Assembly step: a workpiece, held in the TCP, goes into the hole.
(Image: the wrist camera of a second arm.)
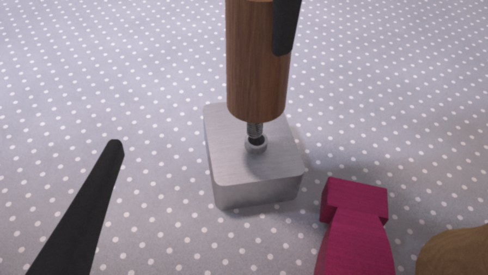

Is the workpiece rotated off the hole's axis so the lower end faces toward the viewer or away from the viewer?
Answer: Toward
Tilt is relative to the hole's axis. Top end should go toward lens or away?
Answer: toward
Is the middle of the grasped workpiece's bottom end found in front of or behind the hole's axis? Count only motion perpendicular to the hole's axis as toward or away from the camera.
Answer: In front
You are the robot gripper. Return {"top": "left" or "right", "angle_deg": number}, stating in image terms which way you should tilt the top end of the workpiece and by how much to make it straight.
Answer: {"top": "right", "angle_deg": 2}
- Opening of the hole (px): (256, 139)
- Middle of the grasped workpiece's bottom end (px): (254, 132)
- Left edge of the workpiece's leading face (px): (246, 132)
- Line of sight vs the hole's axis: 41 deg
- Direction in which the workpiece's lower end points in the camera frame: [0.00, 0.70, 0.72]
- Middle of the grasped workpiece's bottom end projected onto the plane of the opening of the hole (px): (253, 146)
